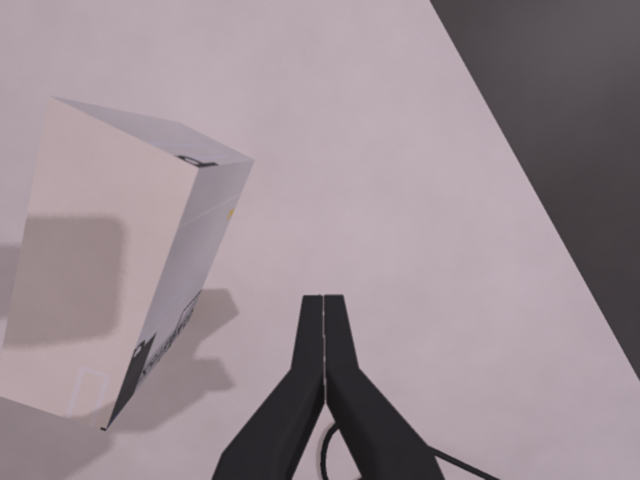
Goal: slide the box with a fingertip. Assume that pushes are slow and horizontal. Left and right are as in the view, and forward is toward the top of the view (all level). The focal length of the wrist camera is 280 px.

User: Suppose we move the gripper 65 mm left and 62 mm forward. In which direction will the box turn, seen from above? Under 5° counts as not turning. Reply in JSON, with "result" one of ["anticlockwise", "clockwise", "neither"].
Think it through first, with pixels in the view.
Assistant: The push goes from [323, 314] to [95, 125].
In the view, it goes mostly left.
The center of mass is at [146, 256]. Projected to the push's height, it's at [109, 279].
The push's line passes above the center of mass.
Pushing left, above the center of mass, turns it counterclockwise.
Answer: {"result": "anticlockwise"}

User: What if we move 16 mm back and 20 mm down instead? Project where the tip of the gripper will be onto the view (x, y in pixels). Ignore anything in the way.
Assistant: [322, 320]
